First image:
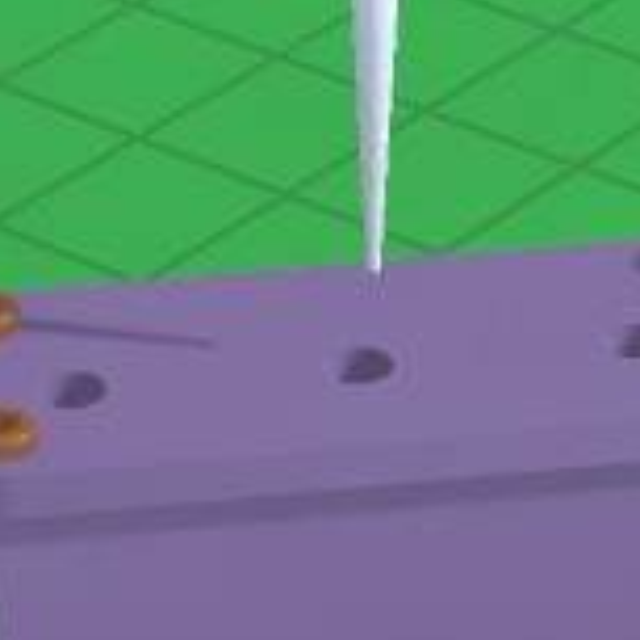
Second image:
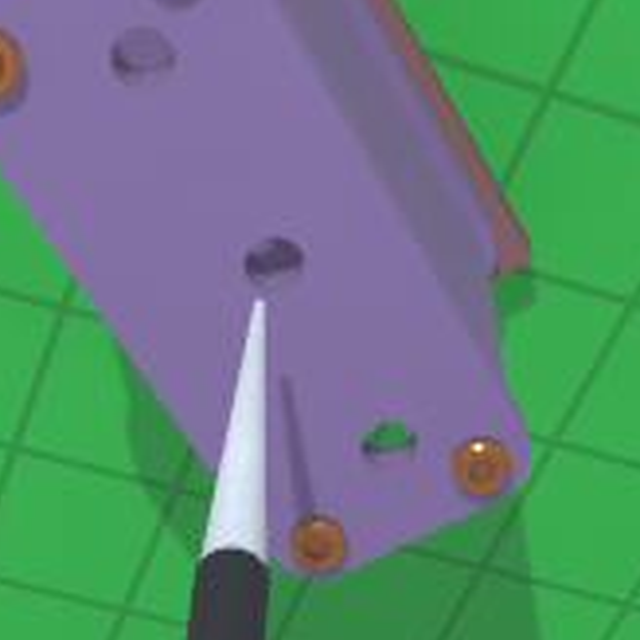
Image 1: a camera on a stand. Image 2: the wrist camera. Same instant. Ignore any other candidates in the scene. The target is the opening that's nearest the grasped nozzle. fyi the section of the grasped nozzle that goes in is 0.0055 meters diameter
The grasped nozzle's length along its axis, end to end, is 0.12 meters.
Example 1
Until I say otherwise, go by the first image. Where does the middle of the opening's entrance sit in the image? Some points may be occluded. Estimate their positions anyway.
[358, 365]

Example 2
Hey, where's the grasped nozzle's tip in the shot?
[373, 269]

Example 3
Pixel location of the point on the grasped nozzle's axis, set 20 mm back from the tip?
[374, 53]

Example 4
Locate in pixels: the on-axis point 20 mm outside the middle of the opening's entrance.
[353, 159]

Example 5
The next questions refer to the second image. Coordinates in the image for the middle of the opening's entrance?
[274, 265]

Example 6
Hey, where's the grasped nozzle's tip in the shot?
[259, 304]

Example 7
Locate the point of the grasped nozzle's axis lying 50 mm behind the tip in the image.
[226, 637]

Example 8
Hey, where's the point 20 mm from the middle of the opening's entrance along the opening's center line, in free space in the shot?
[278, 377]

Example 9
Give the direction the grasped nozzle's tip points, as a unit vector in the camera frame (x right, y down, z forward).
[0.09, -0.69, 0.71]

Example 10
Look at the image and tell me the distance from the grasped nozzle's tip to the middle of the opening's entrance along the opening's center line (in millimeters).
8.8 mm

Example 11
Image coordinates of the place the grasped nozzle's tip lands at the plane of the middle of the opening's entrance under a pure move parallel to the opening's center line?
[258, 257]

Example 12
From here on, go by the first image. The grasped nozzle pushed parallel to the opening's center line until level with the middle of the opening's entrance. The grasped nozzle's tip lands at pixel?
[375, 358]

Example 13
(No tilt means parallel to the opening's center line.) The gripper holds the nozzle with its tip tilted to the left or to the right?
The tip is tilted to the left.

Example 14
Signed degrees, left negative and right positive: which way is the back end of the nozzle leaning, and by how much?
+1.6°

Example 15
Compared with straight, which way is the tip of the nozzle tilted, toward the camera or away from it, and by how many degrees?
Toward the camera, 3.3°

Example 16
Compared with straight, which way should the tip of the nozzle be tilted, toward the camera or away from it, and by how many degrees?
Away from the camera, 3.3°

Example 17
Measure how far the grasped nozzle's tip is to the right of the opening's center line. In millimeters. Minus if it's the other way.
1.4

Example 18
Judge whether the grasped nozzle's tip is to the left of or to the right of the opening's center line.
right

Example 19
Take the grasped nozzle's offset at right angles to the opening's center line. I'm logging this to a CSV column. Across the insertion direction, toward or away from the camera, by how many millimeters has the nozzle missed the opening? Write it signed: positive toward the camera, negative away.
-1.1

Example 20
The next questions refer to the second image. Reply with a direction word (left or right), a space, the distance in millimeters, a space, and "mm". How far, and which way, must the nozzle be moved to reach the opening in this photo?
right 1.5 mm

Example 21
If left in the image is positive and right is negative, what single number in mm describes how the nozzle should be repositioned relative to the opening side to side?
-1.5 mm

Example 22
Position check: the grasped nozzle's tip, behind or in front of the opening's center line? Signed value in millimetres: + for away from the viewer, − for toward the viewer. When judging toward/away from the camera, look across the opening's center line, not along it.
-0.9

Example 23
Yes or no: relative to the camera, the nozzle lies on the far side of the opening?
No
